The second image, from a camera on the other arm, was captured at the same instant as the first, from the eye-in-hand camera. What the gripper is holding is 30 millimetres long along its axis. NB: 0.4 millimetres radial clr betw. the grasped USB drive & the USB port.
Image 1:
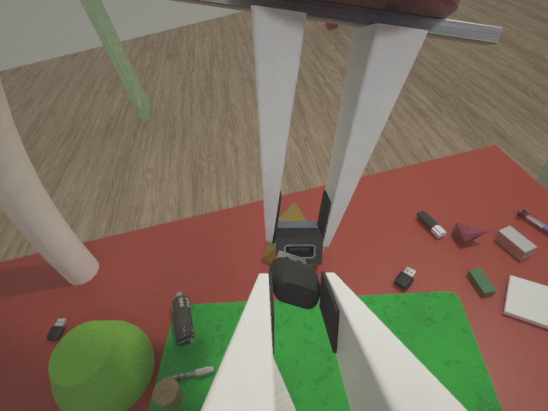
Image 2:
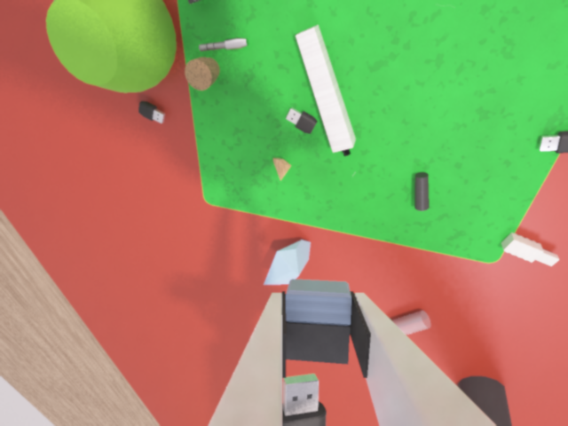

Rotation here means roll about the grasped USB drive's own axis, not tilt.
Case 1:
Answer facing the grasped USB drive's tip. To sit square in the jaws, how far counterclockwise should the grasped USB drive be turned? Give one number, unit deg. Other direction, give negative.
-20

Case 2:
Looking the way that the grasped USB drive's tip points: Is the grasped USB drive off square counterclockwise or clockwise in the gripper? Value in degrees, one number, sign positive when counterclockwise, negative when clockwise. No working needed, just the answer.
-20
